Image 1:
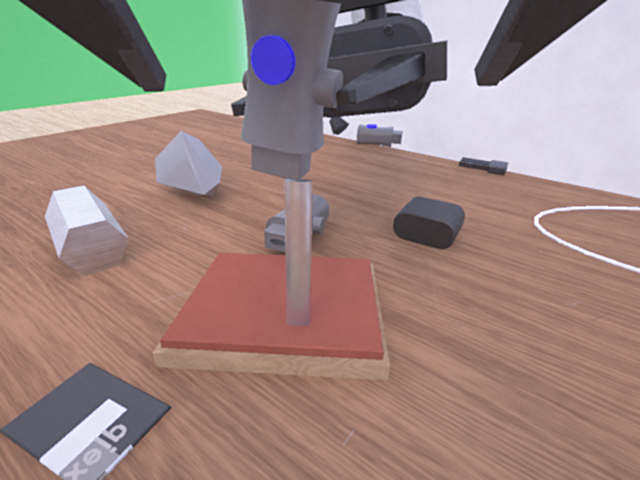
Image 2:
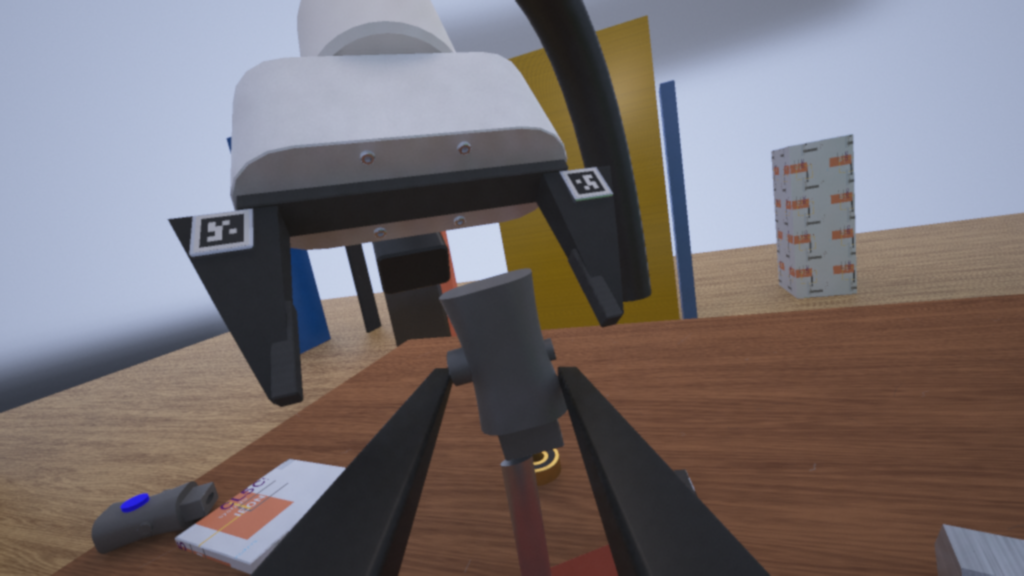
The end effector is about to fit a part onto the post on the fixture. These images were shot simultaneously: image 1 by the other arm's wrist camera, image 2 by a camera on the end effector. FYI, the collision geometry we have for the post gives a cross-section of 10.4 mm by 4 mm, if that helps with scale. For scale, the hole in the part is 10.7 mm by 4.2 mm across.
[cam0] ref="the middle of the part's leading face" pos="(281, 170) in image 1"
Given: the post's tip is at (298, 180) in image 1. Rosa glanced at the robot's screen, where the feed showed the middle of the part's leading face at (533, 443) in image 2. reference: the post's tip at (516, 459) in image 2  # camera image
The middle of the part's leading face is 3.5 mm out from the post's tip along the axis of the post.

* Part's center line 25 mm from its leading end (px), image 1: (285, 98)
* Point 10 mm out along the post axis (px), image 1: (298, 152)
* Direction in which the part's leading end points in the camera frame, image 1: [-0.11, 0.84, 0.53]
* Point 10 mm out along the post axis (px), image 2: (511, 432)
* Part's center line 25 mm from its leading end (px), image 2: (511, 370)
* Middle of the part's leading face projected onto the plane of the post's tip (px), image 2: (535, 453)
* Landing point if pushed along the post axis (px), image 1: (281, 179)

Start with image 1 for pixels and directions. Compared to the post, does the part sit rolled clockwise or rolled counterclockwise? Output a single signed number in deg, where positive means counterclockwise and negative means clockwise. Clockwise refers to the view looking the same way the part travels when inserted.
-15

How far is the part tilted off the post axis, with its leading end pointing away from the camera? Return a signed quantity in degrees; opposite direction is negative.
8

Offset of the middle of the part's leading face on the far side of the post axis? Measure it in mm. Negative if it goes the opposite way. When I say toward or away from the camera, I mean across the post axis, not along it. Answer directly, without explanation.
1

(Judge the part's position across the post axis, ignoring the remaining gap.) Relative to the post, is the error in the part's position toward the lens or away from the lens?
Away from the lens

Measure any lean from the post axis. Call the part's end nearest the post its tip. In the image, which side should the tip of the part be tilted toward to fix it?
Right

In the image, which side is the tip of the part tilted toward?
Left

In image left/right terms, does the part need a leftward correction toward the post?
No

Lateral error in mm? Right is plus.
-6 mm

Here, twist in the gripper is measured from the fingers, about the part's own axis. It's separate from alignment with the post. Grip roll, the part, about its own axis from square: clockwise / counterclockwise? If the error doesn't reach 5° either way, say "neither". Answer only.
neither
